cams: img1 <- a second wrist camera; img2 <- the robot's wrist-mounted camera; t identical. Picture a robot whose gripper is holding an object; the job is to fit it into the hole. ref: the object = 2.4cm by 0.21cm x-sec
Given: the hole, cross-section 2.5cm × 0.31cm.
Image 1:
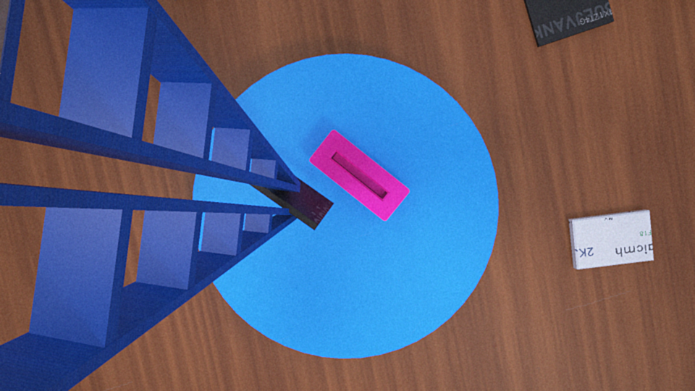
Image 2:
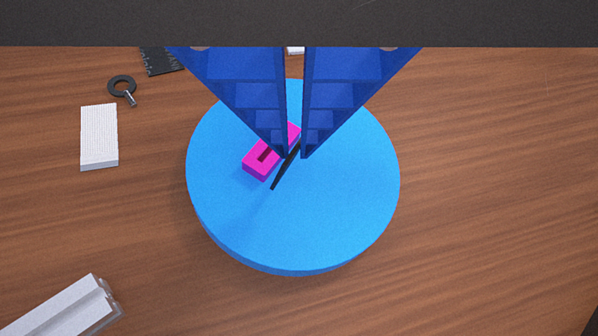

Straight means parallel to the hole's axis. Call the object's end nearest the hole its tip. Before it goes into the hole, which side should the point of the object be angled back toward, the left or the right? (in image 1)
It should be angled back toward the left.
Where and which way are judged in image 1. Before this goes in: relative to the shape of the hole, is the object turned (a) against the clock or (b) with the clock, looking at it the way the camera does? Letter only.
a
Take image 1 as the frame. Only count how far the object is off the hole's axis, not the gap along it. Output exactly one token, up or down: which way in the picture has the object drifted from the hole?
down
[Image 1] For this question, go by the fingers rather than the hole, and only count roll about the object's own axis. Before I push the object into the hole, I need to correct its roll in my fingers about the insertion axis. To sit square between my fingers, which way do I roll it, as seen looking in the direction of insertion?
Counterclockwise
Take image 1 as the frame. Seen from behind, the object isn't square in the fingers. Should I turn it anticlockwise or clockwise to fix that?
anticlockwise
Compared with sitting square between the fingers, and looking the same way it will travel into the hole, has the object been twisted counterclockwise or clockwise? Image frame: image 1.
clockwise
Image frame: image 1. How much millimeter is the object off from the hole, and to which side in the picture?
20 mm to the left
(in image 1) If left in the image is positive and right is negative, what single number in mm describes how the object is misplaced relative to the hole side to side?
+20 mm
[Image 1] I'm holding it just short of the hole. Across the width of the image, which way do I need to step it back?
To the right.
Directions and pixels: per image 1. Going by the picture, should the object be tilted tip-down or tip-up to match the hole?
tip-down
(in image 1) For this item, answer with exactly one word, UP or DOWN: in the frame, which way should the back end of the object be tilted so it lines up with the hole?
UP
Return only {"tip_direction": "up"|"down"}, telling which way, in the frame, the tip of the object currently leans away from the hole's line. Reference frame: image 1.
{"tip_direction": "up"}
